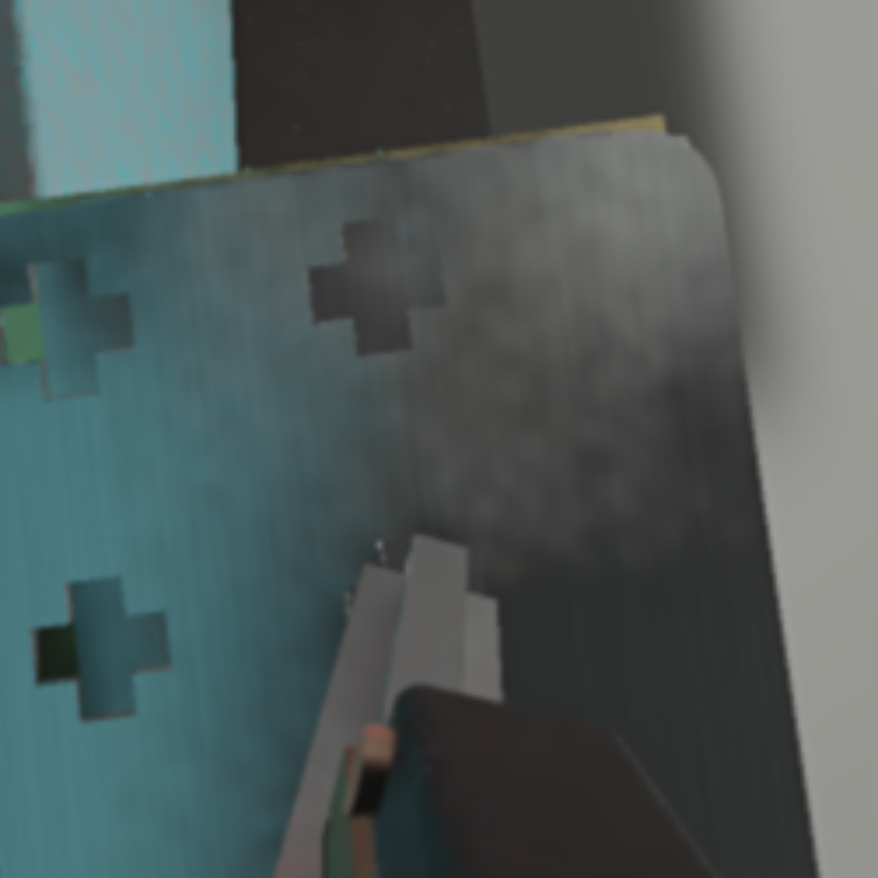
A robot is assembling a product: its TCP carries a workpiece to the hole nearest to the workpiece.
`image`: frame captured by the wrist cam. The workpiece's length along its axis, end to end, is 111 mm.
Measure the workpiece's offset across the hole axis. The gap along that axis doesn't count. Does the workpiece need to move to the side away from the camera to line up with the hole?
Yes
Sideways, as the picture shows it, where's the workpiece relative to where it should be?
Too far right
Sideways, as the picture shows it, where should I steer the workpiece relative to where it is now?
Further left
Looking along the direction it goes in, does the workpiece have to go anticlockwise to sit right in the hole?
Yes
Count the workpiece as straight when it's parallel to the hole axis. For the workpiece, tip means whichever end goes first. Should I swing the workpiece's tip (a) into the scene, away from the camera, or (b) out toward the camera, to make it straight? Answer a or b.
b
